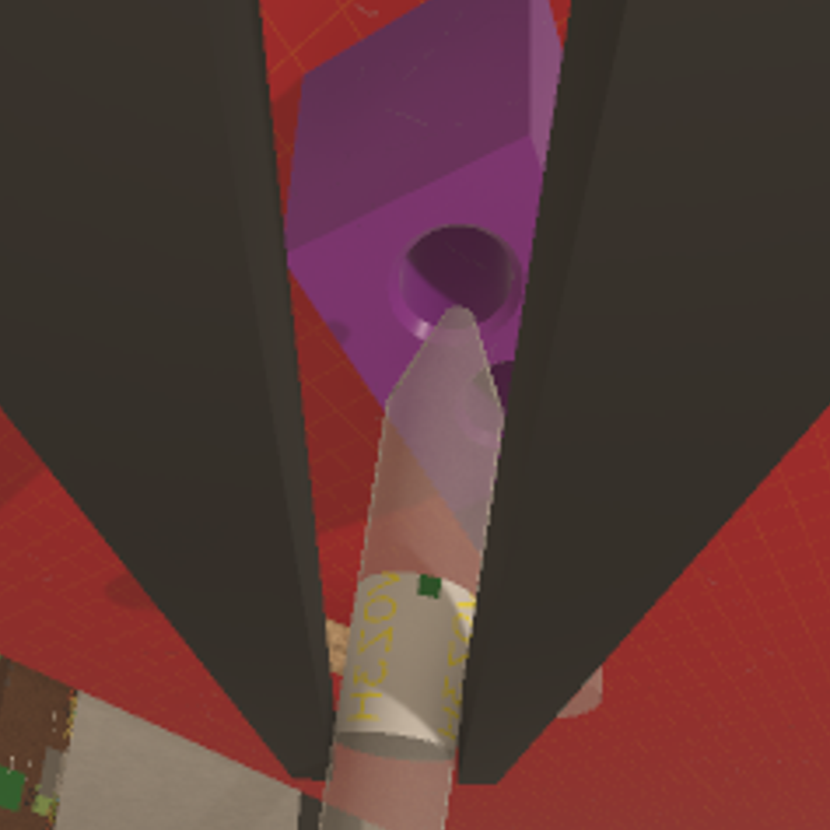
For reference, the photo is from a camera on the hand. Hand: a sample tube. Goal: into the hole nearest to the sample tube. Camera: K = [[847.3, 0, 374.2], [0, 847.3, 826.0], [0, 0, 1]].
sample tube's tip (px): (459, 316)
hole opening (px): (455, 289)
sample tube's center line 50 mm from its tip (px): (415, 602)
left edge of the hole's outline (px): (398, 289)
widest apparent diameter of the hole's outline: 114 px
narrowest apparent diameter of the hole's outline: 101 px
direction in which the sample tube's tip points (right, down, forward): [0.15, -0.98, 0.11]
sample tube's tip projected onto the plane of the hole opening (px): (461, 246)
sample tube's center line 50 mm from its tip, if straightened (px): (449, 575)

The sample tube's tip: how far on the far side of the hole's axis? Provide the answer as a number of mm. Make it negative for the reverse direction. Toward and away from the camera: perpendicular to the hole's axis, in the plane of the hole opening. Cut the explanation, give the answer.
-8

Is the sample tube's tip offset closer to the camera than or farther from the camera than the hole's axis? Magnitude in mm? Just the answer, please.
closer, 8 mm

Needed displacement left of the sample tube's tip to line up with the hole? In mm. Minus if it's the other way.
1

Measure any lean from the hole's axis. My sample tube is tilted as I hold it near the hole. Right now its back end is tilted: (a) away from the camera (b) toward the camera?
a

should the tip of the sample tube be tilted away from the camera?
yes

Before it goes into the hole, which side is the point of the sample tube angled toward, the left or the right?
It's angled toward the right.

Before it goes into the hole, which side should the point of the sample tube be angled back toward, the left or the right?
It should be angled back toward the left.
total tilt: 12°
